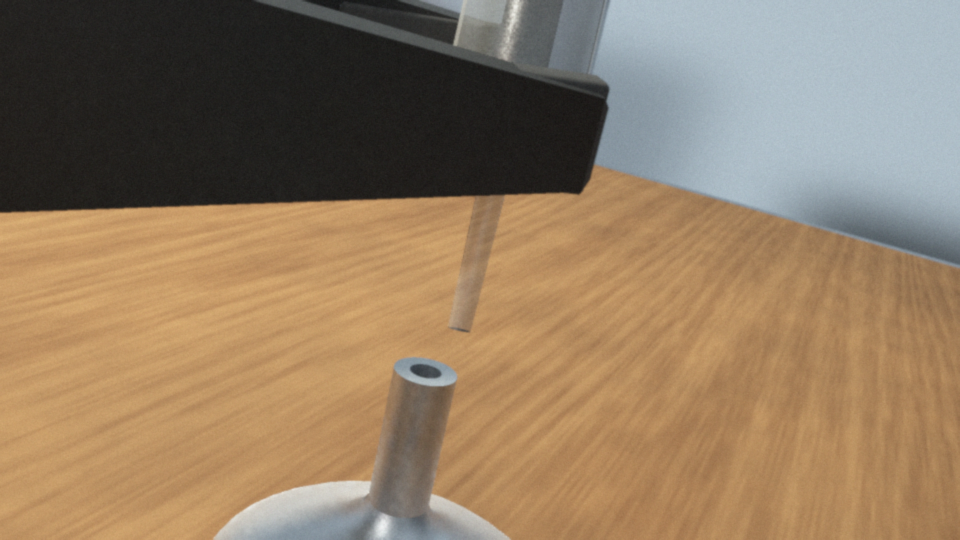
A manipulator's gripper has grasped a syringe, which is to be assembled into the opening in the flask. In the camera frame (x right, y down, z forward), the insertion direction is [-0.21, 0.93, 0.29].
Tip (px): [459, 329]
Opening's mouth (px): [425, 371]
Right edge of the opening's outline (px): [441, 374]
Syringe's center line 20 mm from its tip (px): [491, 191]
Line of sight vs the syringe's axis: 83.5°
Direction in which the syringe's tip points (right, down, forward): [-0.22, 0.97, 0.04]
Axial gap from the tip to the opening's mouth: 0.0078 m
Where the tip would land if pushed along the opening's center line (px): [448, 379]
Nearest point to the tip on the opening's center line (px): [436, 321]
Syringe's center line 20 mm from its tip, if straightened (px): [489, 193]
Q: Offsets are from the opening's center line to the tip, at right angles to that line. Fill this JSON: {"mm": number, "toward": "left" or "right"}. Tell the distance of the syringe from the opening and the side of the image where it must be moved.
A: {"mm": 3.4, "toward": "left"}
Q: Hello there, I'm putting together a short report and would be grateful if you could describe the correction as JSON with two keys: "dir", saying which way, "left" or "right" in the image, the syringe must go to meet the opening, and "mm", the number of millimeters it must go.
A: {"dir": "left", "mm": 3.4}
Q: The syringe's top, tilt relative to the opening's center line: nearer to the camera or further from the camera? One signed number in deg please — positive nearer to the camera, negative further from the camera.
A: -14.6
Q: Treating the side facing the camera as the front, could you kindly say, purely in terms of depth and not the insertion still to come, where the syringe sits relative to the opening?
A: In front of it
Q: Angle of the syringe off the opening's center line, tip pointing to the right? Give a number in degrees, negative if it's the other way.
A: -0.8
